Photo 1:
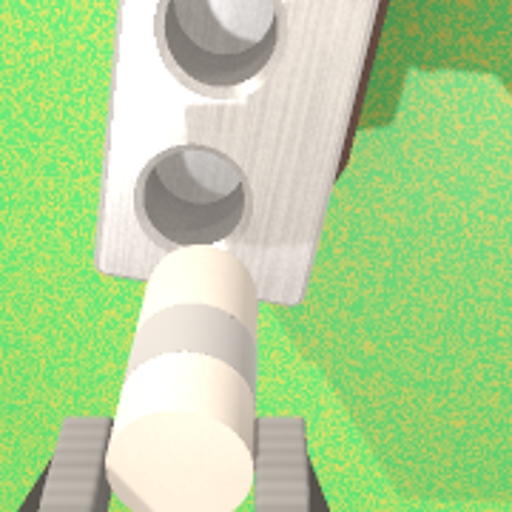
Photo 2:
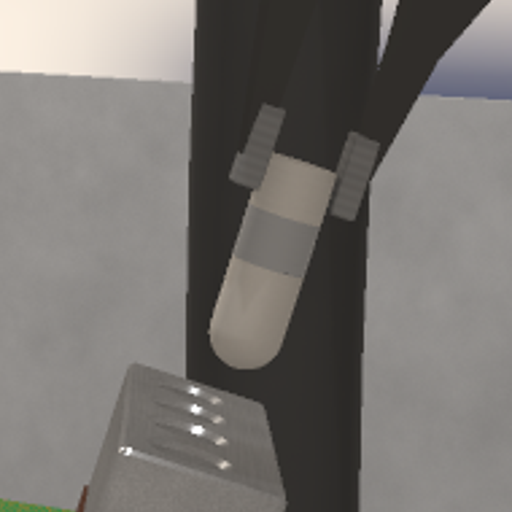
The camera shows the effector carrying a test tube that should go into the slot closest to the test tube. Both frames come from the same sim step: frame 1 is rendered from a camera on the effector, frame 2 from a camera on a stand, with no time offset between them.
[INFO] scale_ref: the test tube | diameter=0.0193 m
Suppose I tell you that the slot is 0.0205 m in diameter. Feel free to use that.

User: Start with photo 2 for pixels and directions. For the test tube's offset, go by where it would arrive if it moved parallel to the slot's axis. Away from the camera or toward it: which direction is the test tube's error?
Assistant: Toward the camera.
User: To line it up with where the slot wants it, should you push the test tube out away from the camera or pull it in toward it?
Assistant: Push out
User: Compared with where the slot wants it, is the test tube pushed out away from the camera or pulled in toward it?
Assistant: Pulled in
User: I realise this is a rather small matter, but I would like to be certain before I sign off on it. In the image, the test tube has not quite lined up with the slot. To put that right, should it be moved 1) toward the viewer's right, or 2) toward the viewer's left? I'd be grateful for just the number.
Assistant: 2
